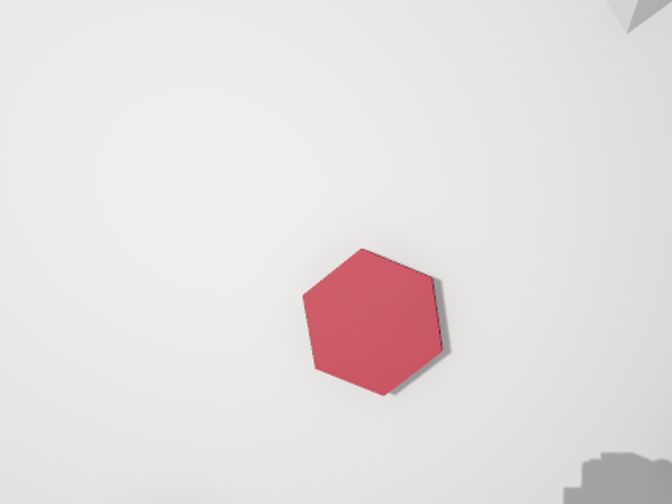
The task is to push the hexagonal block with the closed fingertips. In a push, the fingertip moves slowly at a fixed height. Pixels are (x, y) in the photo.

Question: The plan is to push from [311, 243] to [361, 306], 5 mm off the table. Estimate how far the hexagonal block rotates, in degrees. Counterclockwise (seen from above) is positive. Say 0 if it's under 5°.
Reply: 0
